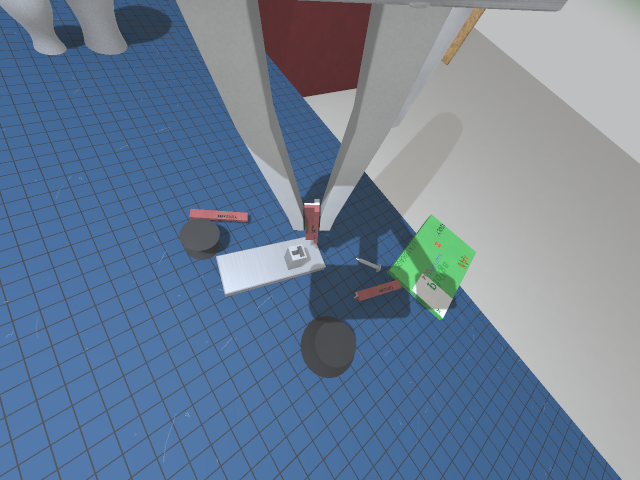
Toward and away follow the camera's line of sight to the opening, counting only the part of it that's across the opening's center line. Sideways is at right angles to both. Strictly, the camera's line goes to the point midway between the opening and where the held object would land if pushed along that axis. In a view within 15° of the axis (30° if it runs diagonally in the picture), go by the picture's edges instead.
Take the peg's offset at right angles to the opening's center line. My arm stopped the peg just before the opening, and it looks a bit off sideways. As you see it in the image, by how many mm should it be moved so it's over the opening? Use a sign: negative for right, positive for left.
+5 mm
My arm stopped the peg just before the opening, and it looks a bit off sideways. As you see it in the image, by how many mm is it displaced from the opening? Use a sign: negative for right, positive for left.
-5 mm
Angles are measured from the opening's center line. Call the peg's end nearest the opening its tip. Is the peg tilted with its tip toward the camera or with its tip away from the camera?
It's tilted 11° with its tip away from the camera.
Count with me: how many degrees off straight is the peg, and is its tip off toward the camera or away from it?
11 degrees, away from the camera.
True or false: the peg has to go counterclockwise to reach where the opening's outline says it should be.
True.
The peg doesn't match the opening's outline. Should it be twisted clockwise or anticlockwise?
anticlockwise
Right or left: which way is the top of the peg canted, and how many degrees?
Left, 10 degrees
